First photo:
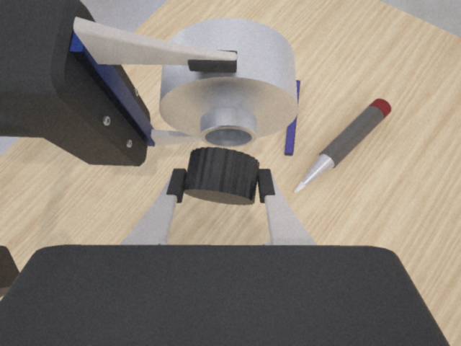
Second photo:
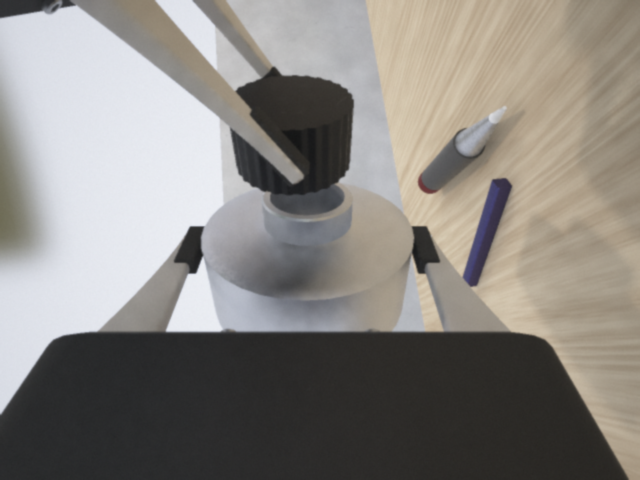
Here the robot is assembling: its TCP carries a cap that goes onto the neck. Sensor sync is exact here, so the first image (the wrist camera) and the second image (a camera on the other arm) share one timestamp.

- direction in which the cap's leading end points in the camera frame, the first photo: [0.15, -0.96, 0.25]
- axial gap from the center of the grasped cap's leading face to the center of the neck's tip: 14.4 mm
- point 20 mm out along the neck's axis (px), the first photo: (228, 171)
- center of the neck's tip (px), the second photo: (307, 195)
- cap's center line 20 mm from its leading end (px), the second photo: (290, 104)
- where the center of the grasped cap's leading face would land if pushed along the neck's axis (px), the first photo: (225, 135)
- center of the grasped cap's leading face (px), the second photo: (293, 161)
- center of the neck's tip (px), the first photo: (228, 138)
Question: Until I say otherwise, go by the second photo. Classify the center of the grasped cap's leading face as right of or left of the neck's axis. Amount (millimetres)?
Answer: left, 4.5 mm
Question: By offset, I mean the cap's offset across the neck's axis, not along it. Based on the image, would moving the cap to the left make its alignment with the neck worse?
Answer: Yes
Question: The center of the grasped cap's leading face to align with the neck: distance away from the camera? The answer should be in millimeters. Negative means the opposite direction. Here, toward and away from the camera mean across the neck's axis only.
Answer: +1.6
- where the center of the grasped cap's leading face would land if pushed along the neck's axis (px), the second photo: (295, 198)
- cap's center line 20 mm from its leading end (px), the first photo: (219, 194)
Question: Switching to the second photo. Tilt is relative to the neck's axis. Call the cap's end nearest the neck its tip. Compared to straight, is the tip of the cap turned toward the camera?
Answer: No
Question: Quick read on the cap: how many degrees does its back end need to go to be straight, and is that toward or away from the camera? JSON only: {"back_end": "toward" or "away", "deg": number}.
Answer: {"back_end": "away", "deg": 9}
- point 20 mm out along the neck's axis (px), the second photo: (306, 143)
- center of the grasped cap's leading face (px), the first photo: (225, 159)
